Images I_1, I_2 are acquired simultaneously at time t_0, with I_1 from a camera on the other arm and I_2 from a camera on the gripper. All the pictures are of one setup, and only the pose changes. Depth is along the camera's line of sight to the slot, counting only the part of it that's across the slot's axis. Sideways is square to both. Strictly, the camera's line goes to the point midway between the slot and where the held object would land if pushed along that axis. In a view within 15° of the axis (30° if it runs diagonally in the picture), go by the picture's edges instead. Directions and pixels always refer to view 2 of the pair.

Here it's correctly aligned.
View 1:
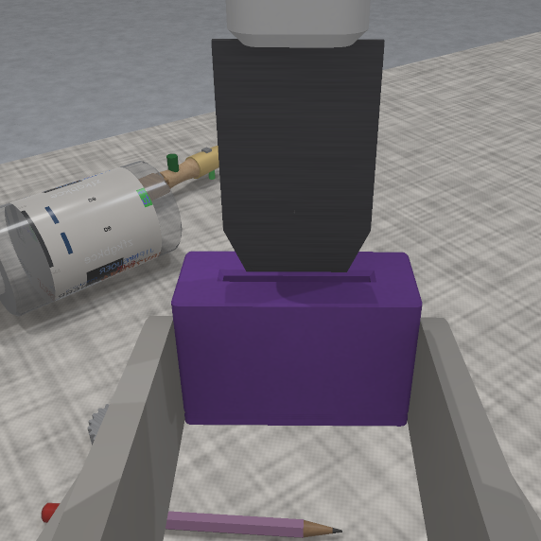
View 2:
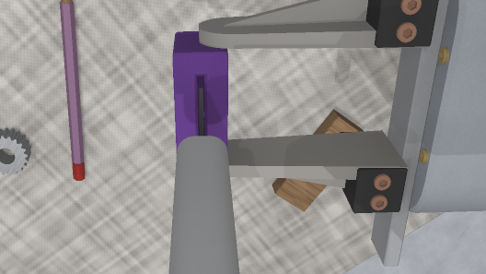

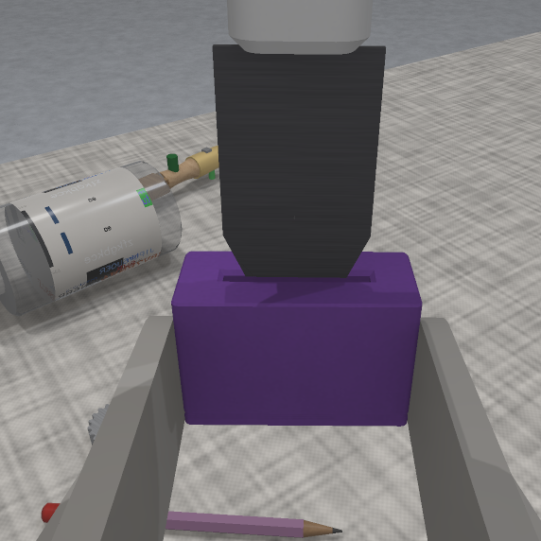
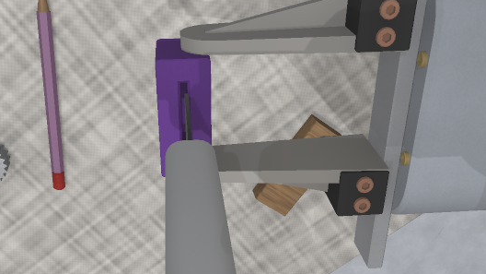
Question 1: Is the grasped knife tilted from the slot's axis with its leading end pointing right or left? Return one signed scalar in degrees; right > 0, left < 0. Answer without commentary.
0

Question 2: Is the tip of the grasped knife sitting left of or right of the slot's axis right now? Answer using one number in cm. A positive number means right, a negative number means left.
0.06

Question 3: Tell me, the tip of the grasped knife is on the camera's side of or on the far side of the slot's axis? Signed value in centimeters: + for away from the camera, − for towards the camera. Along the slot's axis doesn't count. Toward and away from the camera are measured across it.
0.01

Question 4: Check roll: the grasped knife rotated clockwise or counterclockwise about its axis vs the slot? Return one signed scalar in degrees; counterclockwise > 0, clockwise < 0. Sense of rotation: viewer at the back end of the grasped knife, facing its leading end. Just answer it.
0
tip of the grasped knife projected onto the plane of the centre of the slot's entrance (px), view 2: [186, 121]

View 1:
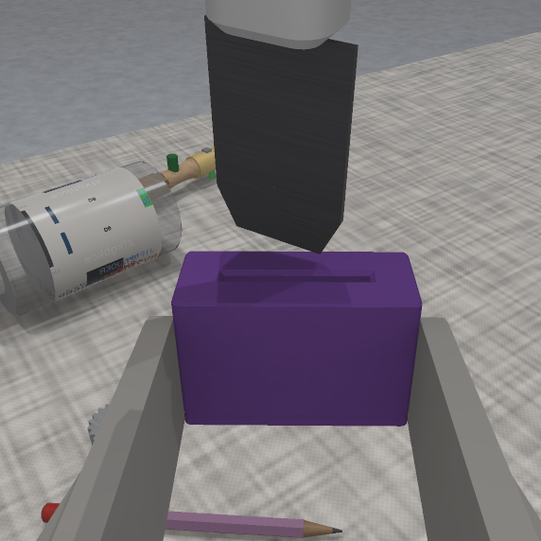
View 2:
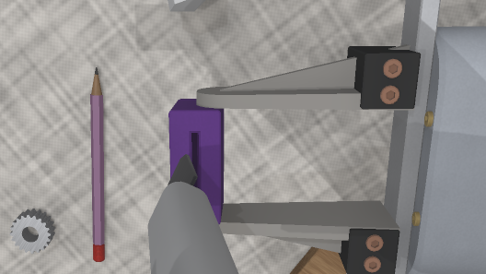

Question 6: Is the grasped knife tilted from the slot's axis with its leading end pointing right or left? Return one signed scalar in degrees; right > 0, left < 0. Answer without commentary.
-9

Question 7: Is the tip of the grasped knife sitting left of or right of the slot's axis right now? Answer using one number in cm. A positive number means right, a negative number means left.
-0.65

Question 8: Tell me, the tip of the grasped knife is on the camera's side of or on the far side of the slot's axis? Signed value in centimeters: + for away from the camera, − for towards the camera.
0.63

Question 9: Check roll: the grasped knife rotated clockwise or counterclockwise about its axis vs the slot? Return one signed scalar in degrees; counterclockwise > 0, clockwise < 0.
-27
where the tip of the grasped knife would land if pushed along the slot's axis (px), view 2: [171, 179]

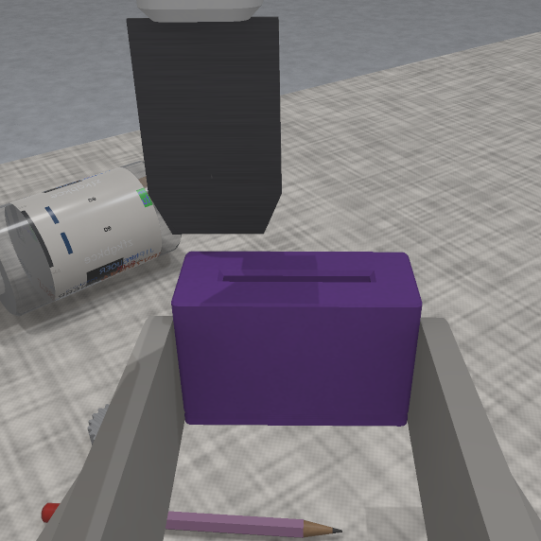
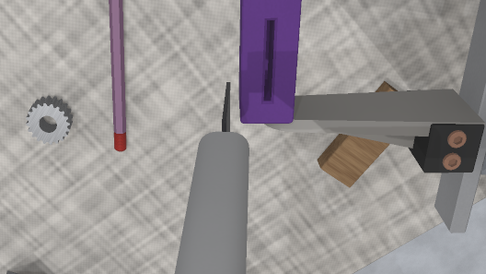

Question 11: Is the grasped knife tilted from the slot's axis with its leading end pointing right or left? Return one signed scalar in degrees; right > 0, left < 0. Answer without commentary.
3

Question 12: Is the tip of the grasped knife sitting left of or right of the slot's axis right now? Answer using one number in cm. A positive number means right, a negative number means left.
-1.40

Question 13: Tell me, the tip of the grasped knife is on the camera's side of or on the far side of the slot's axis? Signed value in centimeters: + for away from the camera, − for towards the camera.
1.30

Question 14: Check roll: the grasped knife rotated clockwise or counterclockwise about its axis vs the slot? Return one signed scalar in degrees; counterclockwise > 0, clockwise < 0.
0
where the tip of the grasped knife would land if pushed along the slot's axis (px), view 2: [229, 108]

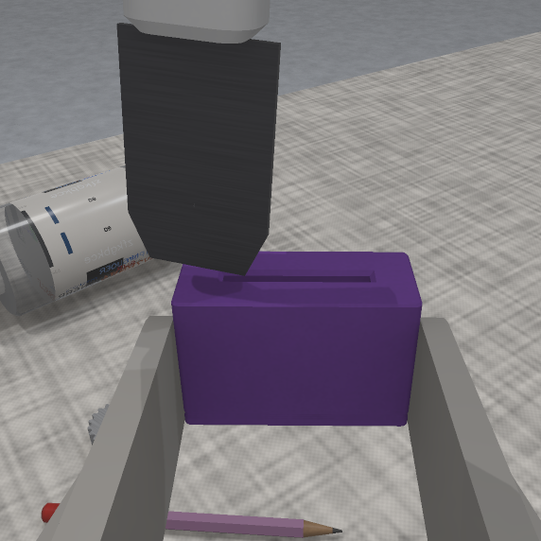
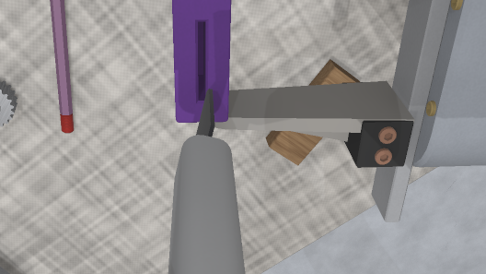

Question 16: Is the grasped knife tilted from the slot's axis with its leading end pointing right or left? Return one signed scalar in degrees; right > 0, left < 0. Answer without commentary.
1

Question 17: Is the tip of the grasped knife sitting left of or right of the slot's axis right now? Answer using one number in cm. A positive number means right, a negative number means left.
-0.13

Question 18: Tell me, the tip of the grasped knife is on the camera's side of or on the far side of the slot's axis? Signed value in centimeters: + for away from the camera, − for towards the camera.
1.67

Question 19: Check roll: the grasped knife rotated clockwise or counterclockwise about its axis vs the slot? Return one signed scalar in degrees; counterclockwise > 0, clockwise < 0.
-14
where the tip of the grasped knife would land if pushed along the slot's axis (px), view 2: [201, 113]
